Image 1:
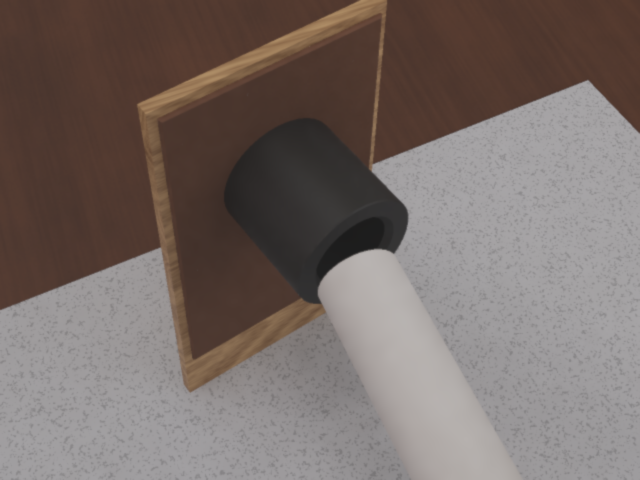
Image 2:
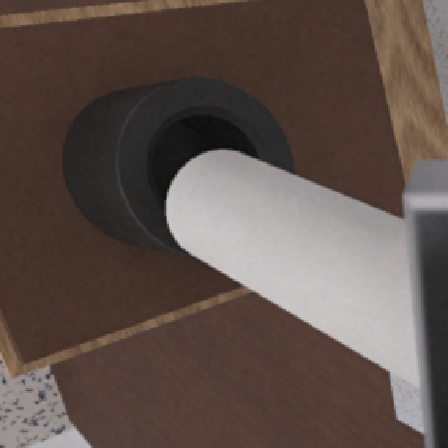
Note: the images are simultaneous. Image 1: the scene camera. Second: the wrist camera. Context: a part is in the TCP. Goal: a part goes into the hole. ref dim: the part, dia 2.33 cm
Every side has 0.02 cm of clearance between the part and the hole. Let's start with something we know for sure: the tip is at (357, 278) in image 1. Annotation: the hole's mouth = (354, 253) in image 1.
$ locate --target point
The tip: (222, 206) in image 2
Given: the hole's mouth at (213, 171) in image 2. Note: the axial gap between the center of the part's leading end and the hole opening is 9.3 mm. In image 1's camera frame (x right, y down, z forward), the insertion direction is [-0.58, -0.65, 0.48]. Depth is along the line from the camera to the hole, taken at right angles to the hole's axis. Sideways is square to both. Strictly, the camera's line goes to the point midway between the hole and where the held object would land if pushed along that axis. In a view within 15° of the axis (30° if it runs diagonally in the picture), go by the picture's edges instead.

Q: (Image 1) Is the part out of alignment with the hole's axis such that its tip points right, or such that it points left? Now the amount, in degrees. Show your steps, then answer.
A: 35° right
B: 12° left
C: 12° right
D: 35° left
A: Tip at (357, 278)
50 mm back along its center line: (442, 435)
If it were straight, that would be at (480, 414)
The difference has a component of 42.1 px left
At about 4.1 px/mm, that's 42.1 / 4.1 = 10.3 mm
Its rear end leans asin(10.3 / 50) = 12° that way, so its tip points right
So: C
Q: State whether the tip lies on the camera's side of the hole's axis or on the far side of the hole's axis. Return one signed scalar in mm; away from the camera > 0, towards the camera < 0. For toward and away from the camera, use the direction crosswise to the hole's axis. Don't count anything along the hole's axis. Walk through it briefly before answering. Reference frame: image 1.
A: Image 1: tip at (357, 278), hole at (354, 253)
Image 2: tip at (222, 206), hole at (213, 171)
Let g be the gap along the axis, d the offset away from image 1's camera, and s the offset to the right in image 1
s ≈ -3.9 mm
In image 1 it looks 5.3 mm out along the axis: 0.89 g + 0.46 d = 5.3
In image 2 it looks 7.1 mm across the axis (down is positive): -0.65 d - 0.76 s = 7.1
Solving: g = 9.2 mm, d = -6.4 mm
So: -6.4
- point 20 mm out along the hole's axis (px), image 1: (399, 302)
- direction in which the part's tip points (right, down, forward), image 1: [-0.39, -0.75, 0.54]
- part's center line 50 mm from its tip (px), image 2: (370, 279)
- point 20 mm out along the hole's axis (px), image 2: (255, 172)
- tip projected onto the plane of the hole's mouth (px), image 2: (204, 204)
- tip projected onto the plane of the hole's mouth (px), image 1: (337, 255)
